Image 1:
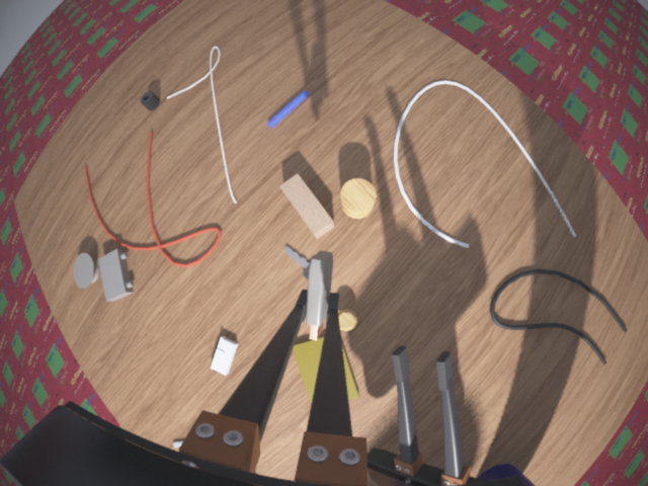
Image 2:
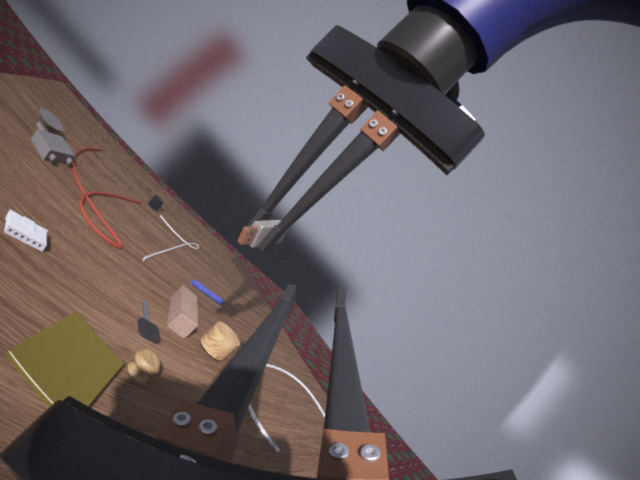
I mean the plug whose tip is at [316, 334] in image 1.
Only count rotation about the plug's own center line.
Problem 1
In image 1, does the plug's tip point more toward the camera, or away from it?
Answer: Away
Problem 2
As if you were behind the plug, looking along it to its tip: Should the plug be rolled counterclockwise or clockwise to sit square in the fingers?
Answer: Counterclockwise
